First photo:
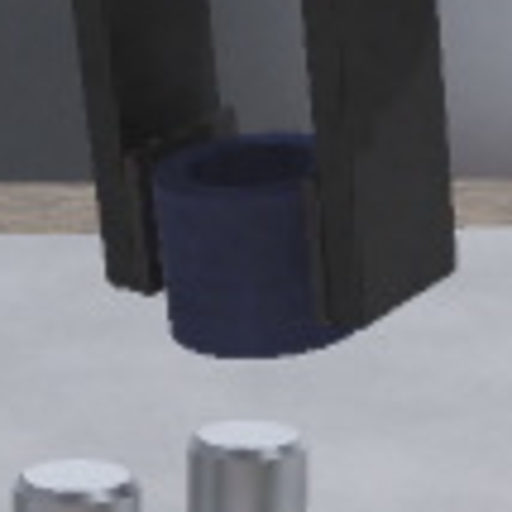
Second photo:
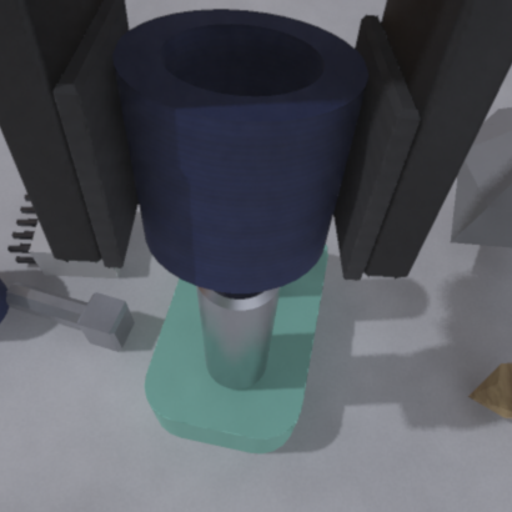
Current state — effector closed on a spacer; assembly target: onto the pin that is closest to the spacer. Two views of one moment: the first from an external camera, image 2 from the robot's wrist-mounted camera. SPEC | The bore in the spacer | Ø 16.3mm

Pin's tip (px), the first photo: (247, 434)
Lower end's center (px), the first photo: (270, 322)
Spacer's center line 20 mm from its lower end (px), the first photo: (254, 170)
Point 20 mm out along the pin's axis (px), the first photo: (250, 278)
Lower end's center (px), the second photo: (236, 228)
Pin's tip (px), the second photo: (238, 268)
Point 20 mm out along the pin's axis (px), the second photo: (241, 172)
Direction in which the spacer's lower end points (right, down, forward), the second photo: [-0.07, 0.55, 0.83]
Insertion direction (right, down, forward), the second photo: [-0.05, 0.41, 0.91]
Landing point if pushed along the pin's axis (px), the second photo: (235, 286)
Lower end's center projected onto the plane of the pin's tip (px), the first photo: (268, 428)
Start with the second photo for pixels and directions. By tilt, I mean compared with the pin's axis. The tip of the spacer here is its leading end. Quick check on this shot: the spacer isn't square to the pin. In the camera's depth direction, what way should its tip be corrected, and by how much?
Away from the camera, 10°
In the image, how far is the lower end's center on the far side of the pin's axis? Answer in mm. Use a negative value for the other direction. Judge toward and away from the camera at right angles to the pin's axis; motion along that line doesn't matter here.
-3.7
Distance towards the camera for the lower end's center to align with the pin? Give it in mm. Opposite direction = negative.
-3.7
